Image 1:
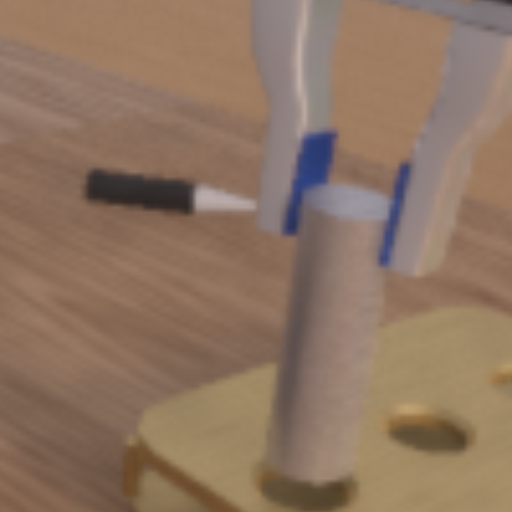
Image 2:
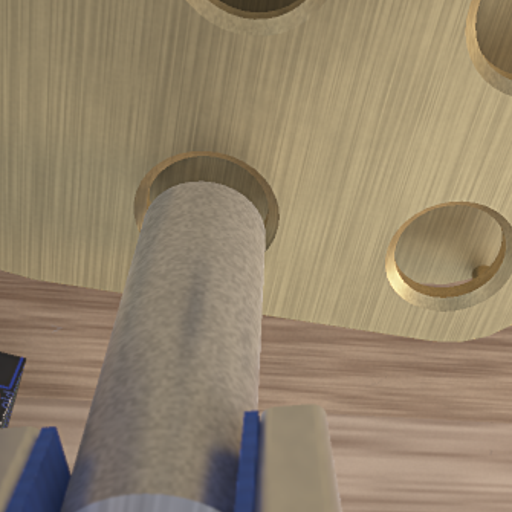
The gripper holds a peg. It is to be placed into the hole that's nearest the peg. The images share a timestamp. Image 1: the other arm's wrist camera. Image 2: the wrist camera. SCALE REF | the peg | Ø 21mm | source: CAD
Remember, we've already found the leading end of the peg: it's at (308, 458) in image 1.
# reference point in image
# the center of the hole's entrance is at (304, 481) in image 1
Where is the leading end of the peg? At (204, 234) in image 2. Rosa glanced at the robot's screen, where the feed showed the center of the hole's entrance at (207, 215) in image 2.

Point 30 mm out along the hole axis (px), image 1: (323, 368)
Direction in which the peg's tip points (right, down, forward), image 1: [-0.11, 0.87, 0.48]
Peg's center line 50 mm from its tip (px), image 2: (168, 458)
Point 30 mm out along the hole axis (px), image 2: (190, 321)
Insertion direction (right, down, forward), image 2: [-0.07, -0.59, 0.81]
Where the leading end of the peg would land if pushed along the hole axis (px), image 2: (207, 215)
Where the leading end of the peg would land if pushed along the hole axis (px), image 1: (305, 481)
